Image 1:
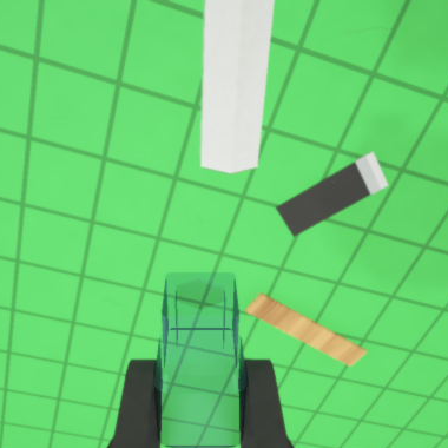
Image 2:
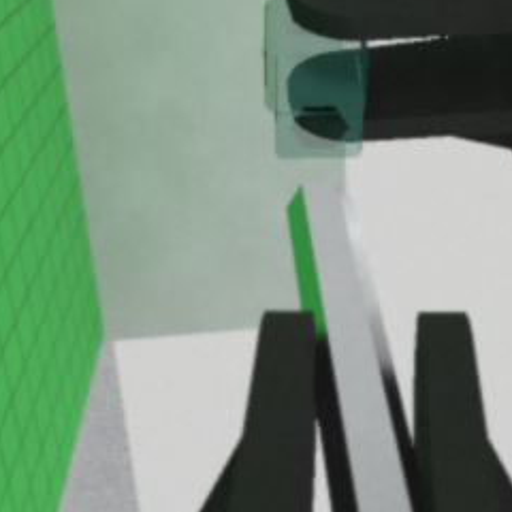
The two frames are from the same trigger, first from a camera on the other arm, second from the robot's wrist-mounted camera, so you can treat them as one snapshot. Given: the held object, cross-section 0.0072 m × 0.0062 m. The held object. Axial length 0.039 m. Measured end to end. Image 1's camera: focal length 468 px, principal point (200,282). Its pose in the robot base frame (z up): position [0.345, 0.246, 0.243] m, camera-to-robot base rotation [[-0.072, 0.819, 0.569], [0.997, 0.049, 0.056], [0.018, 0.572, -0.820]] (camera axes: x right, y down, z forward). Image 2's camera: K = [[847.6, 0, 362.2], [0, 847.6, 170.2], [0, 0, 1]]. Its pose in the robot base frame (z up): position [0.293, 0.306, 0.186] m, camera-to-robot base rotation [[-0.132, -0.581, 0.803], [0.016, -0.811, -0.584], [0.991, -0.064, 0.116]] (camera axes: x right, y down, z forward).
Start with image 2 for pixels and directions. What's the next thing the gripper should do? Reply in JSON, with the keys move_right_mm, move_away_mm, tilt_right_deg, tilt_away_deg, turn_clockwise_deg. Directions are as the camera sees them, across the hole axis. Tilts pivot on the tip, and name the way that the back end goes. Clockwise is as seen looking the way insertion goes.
{"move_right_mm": 0.5, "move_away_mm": 3.1, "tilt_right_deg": -5, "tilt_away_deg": 1, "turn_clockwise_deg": 2}
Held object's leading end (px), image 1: (227,163)
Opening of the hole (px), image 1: (200,292)
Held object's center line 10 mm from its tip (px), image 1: (233,69)
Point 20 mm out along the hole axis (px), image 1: (200,139)
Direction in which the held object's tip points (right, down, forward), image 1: [-0.02, 0.80, 0.60]
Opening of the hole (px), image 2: (319,127)
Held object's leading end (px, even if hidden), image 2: (319,201)
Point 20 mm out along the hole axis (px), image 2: (326,241)
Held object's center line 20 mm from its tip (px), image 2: (348,348)
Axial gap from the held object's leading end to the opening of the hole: 17.1 mm
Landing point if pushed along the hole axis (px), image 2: (314,107)
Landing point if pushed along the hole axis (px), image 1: (223,290)
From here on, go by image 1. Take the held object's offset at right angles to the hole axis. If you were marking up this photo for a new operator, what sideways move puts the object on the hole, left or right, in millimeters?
Left, 3.1 mm
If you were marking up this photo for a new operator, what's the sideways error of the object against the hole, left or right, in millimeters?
Right, 3.1 mm
